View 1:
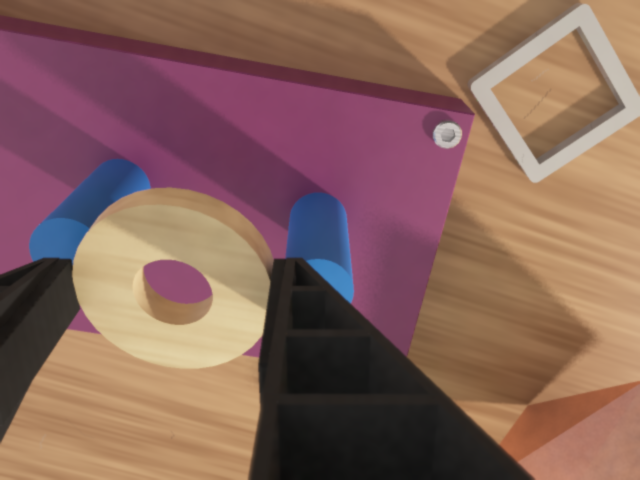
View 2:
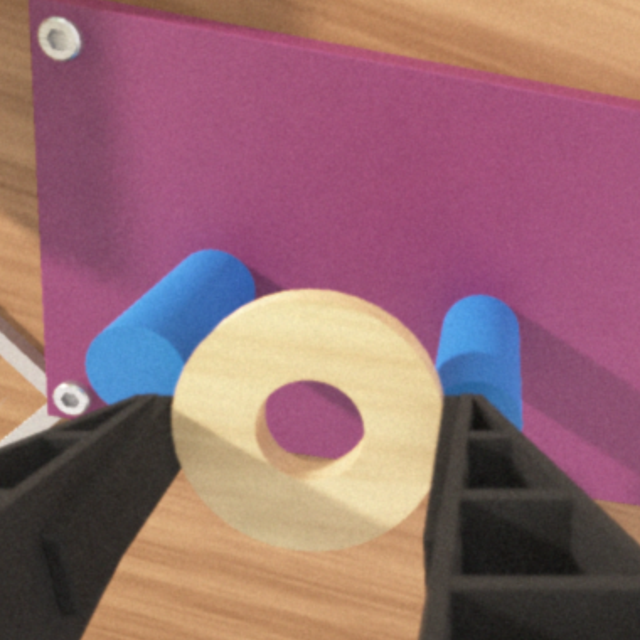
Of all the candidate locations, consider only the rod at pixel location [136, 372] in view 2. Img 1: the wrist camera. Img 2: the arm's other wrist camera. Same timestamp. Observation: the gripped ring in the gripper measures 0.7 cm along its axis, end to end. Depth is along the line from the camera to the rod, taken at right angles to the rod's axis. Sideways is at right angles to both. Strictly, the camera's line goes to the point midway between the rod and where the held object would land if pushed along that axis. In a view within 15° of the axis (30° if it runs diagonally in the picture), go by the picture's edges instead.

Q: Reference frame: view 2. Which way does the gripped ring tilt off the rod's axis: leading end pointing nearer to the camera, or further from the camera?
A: further
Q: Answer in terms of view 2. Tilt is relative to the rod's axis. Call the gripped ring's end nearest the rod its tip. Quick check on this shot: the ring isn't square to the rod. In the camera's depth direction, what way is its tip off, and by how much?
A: Away from the camera, 8°
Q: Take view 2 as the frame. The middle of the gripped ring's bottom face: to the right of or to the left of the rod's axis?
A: right
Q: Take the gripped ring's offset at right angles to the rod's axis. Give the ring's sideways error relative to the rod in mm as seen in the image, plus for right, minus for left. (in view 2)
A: +24.0 mm
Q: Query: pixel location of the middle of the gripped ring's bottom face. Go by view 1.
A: (181, 272)
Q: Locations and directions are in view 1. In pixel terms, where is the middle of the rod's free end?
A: (317, 291)
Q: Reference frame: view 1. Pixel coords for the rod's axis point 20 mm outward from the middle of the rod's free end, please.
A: (317, 349)
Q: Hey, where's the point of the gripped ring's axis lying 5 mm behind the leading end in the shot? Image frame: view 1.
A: (174, 288)
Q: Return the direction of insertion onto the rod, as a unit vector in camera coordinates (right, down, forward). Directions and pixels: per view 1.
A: [0.00, -0.41, 0.91]
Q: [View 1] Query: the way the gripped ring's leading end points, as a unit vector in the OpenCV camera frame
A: [0.06, -0.52, 0.85]
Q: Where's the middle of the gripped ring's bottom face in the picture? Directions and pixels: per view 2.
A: (317, 414)
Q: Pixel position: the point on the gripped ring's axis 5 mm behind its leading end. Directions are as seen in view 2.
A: (311, 427)
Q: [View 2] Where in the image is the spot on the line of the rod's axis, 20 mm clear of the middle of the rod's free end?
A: (71, 440)
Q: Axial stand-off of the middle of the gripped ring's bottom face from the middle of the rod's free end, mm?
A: 2.6 mm
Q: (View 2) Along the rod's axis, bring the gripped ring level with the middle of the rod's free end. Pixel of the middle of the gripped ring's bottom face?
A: (320, 406)
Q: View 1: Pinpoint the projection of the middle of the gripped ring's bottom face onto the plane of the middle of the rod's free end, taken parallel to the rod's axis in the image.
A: (184, 266)
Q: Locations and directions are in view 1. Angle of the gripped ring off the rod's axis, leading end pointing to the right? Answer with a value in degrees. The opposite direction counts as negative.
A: +2
